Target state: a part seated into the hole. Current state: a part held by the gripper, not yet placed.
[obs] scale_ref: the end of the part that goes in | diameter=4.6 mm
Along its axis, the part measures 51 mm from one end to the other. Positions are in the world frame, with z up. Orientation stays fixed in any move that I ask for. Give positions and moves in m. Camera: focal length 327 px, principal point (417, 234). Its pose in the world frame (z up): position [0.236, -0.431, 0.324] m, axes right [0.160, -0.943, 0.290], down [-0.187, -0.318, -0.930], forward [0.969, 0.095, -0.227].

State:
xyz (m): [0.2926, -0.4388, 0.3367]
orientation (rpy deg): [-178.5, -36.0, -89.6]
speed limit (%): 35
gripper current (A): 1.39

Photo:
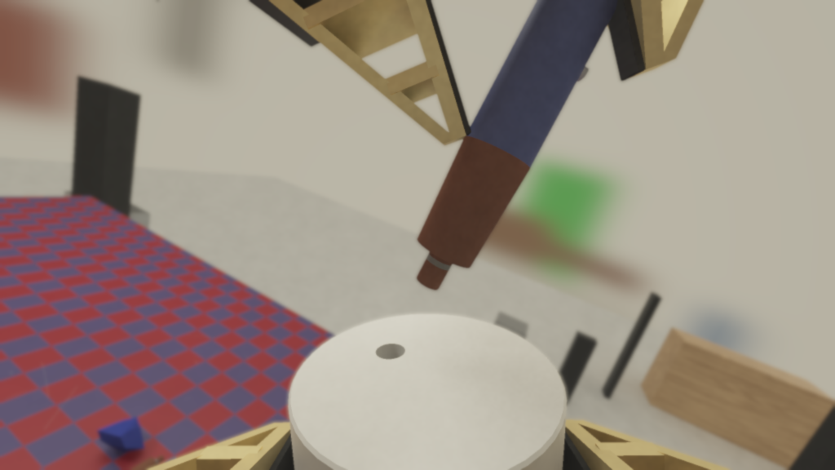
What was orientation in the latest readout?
[-178.5, -36.0, -89.6]
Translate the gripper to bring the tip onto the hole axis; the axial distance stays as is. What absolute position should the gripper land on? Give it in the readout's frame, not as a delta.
[0.2886, -0.4329, 0.3348]
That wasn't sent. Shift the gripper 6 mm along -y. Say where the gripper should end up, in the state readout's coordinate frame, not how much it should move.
[0.2926, -0.4448, 0.3367]
